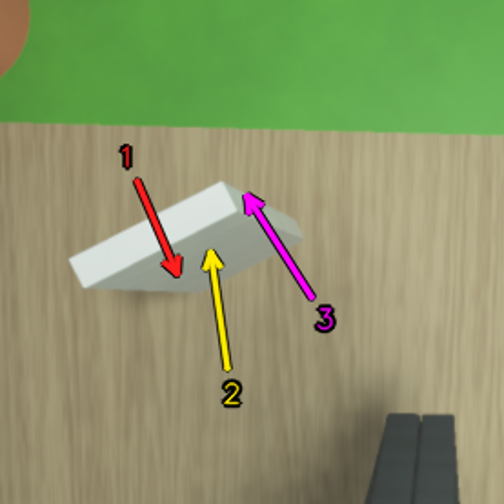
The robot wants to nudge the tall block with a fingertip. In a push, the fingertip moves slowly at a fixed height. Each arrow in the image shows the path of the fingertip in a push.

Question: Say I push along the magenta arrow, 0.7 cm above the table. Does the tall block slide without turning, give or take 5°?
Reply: No.
